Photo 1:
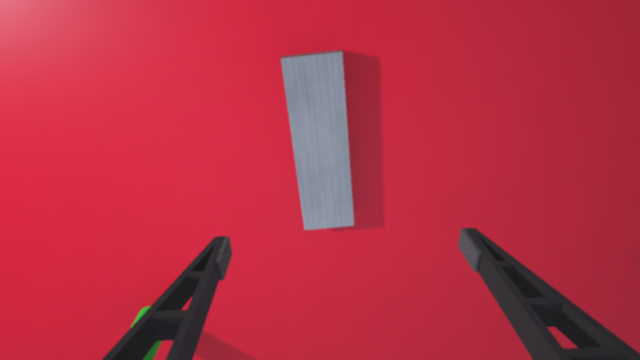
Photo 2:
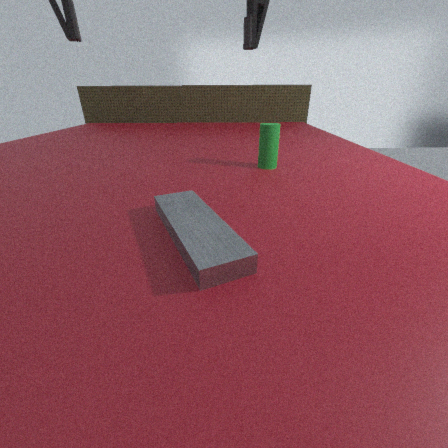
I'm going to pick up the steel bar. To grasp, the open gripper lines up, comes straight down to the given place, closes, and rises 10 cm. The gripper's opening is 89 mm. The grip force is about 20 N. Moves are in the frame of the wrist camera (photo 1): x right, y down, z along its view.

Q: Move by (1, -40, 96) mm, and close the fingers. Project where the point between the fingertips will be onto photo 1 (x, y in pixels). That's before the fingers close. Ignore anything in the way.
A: (336, 155)

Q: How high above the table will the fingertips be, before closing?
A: 18 mm

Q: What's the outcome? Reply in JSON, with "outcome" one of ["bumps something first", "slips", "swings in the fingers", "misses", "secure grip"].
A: {"outcome": "misses"}

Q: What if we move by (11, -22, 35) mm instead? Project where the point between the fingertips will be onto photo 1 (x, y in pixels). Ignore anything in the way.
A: (363, 183)

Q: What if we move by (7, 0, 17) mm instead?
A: (359, 234)

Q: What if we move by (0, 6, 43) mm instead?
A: (339, 239)

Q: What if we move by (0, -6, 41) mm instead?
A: (339, 214)

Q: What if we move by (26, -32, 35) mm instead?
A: (393, 163)

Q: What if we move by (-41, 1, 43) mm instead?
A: (258, 229)

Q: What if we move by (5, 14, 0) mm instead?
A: (357, 276)
